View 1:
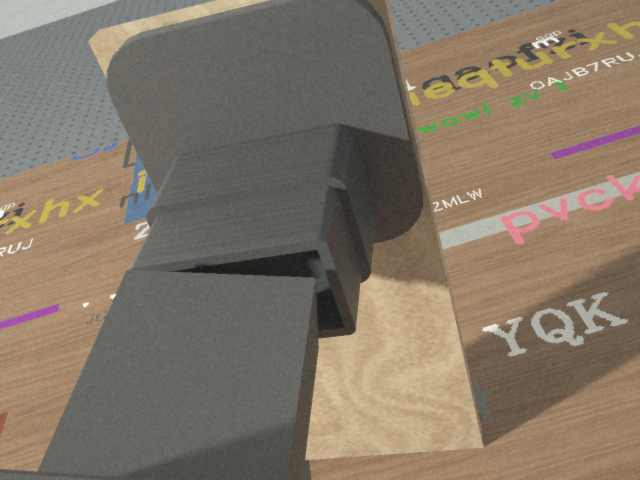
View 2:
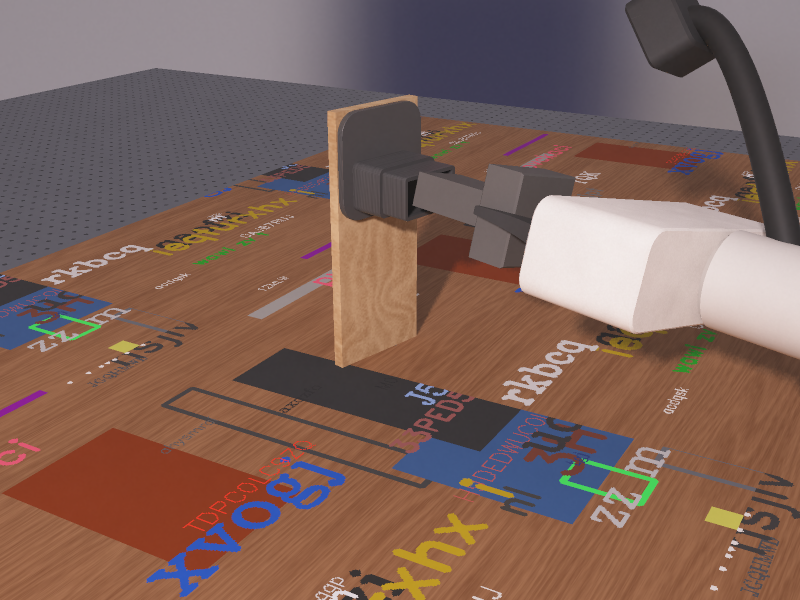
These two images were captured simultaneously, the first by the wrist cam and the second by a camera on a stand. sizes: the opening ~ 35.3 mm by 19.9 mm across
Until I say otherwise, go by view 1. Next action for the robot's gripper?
Roll the held insert 14° counterclockwise, as seen from its back end. Move the held insert 2.8 mm right and 2.2 mm to the far side. Then guide it straight in.
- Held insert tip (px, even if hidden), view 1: [227, 305]
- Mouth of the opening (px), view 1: [243, 302]
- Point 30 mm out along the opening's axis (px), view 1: [206, 431]
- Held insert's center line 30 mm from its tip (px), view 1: [189, 446]
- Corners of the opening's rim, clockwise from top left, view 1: [140, 275], [317, 249], [344, 327], [180, 347]
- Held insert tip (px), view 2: [434, 189]
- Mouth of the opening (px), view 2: [430, 193]
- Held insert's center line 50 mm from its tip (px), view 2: [507, 211]
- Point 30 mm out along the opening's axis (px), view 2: [472, 204]
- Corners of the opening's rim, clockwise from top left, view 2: [408, 181], [452, 169], [451, 203], [408, 217]
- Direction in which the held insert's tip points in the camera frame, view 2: [-0.72, -0.30, 0.63]
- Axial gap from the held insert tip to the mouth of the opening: 4.3 mm
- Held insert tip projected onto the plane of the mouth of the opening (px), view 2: [429, 187]
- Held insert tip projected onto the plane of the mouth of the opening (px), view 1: [231, 290]

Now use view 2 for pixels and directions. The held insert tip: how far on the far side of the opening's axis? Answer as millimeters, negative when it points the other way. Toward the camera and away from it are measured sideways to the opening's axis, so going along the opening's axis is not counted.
-2.3
